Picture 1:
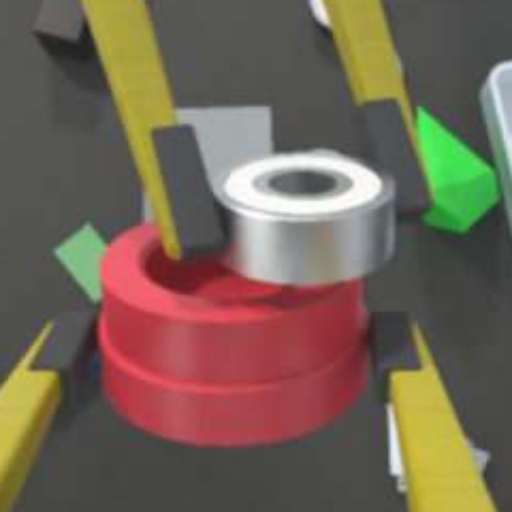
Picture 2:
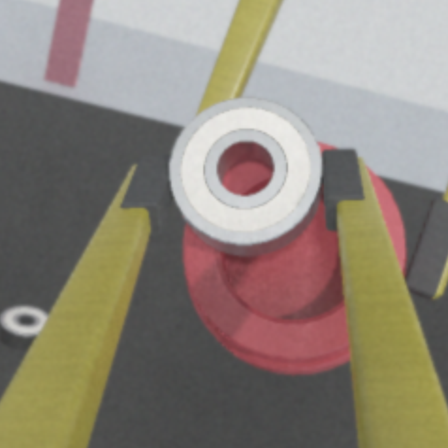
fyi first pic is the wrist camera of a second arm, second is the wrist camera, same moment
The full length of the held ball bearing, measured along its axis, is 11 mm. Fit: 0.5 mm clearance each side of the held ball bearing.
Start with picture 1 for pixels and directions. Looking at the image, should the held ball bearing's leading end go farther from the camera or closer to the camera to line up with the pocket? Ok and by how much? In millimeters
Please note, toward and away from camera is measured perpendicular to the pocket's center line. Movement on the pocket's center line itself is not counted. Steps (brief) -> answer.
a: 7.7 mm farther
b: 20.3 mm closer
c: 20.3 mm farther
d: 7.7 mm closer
Picture 1: leading end at (302, 243), pocket at (232, 255)
Picture 2: leading end at (249, 184), pocket at (293, 243)
Let g be the gap along the axis, d the offset away from picture 1's camera, and s the offset to the right in picture 1
s ≈ 12.4 mm
In picture 1 it looks 1.5 mm out along the axis: 0.91 g + 0.42 d - 0.02 s = 1.5
In picture 2 it looks 13.4 mm out along the axis: 0.22 g - 0.87 d + 0.44 s = 13.4
Solving: g = 5.5 mm, d = -7.7 mm
=> a
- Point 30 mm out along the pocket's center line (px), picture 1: (226, 91)
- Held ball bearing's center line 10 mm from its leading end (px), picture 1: (302, 188)
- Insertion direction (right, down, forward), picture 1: [0.00, 0.89, 0.45]
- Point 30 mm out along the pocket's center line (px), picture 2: (288, 205)
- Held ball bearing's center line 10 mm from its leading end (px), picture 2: (245, 169)
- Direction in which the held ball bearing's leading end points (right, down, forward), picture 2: [0.03, 0.35, 0.94]
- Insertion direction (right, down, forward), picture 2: [0.03, 0.35, 0.94]
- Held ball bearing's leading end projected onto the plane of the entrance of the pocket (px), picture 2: (251, 191)
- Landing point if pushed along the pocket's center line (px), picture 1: (302, 273)
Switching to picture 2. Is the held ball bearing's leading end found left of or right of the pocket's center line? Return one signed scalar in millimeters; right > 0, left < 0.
-9.1
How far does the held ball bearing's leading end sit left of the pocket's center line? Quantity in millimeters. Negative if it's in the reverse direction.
9.1
